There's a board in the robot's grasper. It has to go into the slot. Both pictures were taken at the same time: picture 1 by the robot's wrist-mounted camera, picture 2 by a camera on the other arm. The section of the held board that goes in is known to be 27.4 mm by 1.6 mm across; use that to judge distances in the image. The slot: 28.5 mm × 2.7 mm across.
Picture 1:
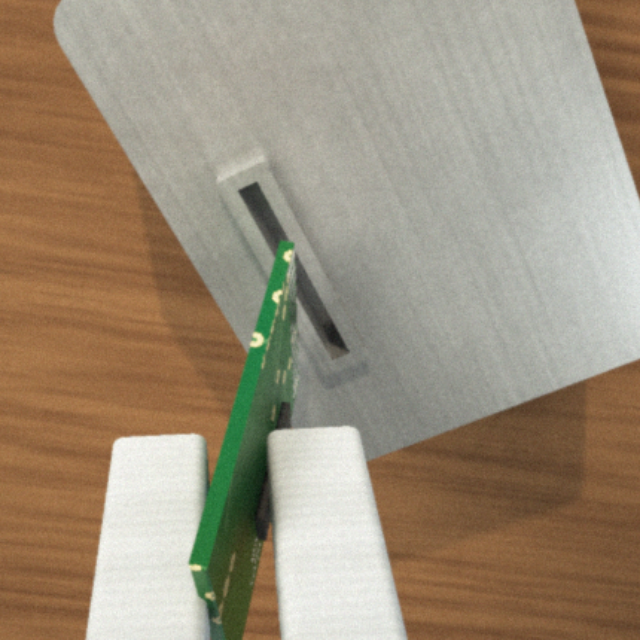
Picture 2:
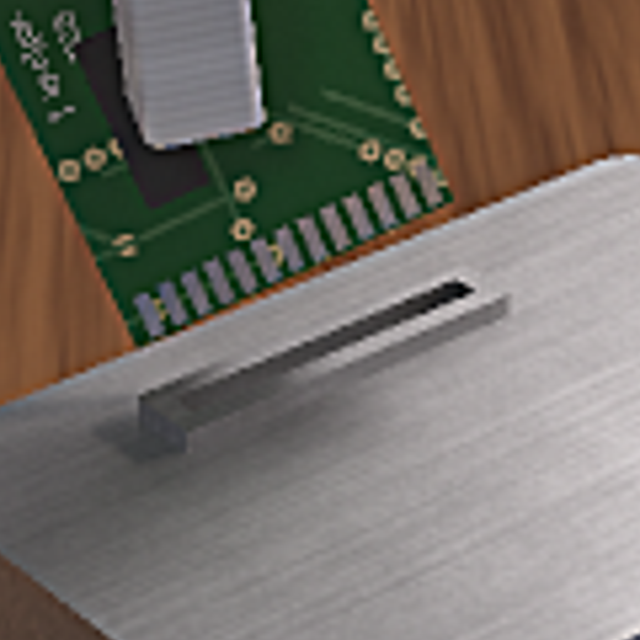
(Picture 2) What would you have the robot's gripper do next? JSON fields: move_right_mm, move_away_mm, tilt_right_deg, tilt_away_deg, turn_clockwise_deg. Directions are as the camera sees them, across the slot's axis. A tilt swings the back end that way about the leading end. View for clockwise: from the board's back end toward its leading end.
{"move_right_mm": 2.4, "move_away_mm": -0.6, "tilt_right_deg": 21, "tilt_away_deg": -11, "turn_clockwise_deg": -25}
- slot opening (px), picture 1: (296, 275)
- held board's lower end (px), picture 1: (291, 316)
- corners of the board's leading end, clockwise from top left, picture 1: (280, 239), (294, 241), (299, 380), (287, 378)
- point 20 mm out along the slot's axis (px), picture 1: (309, 371)
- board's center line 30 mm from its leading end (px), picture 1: (230, 562)
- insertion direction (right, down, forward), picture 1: [0.00, -0.40, 0.91]
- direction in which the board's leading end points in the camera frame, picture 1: [0.24, -0.67, 0.70]
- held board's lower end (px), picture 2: (295, 273)
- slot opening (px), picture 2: (328, 343)
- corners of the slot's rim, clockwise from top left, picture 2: (172, 398), (455, 278), (476, 291), (193, 412)
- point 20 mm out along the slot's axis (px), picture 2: (321, 117)
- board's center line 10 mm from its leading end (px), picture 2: (243, 160)
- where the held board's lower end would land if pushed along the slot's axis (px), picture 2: (297, 340)
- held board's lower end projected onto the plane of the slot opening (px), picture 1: (288, 290)
